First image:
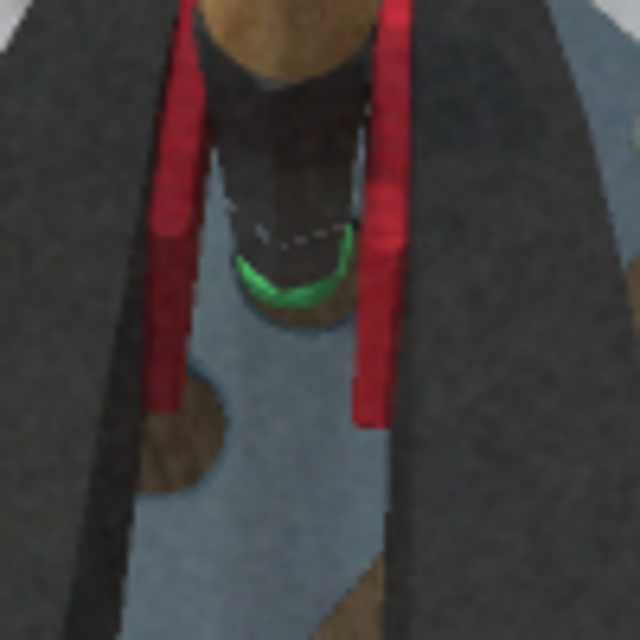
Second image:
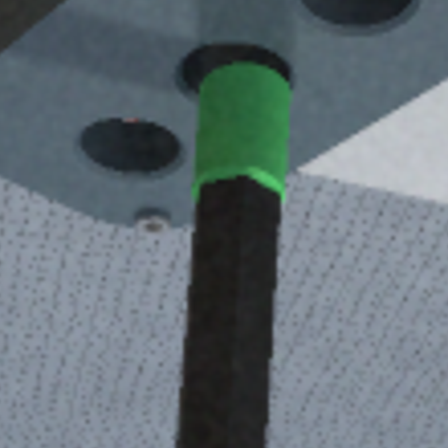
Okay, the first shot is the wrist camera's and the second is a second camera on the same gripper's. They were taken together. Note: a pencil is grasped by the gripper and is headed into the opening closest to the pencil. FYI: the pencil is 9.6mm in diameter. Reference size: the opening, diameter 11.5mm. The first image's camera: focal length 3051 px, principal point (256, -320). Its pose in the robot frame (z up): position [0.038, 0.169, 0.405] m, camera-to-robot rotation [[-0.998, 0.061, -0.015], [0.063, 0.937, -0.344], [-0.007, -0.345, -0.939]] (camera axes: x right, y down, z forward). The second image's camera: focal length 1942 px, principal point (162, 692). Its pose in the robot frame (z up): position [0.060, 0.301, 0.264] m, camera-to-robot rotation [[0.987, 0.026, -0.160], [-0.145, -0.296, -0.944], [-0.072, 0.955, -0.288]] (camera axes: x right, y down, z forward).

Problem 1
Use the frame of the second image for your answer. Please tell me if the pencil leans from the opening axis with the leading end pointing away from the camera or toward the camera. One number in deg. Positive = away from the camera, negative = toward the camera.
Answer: +4

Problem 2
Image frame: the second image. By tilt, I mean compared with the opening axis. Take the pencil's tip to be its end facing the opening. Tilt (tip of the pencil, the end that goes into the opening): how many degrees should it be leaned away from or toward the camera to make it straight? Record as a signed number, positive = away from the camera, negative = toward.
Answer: -4°

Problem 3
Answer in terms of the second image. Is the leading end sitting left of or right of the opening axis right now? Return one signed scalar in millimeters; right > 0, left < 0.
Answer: +1

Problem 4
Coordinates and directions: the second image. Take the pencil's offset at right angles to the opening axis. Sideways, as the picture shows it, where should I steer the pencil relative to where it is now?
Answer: Further left

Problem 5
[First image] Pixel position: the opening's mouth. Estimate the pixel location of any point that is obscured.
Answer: (306, 259)

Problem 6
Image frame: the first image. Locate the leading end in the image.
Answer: (292, 252)

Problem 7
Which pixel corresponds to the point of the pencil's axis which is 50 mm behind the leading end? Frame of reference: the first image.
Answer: (292, 185)

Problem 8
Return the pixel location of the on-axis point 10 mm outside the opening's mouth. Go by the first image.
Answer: (307, 239)

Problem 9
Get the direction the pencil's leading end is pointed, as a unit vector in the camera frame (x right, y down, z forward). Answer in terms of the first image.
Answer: [0.01, 0.28, 0.96]

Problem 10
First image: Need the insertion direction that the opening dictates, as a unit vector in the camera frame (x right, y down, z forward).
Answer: [0.01, 0.34, 0.94]

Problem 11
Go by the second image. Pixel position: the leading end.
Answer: (245, 85)

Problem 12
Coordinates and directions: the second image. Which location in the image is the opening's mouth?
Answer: (234, 79)

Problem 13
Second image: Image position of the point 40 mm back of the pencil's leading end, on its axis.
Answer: (222, 419)

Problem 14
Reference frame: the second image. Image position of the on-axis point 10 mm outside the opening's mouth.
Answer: (228, 162)

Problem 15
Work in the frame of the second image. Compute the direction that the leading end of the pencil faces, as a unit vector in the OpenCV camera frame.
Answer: [0.07, -0.93, 0.36]

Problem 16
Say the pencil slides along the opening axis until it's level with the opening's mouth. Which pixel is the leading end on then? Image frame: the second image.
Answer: (245, 82)

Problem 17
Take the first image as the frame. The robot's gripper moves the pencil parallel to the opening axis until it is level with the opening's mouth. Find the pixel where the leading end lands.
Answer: (292, 253)

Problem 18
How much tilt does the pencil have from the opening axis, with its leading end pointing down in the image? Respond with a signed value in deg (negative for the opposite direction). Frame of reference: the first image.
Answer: -4

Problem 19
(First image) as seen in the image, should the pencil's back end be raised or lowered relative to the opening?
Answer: it should be raised.
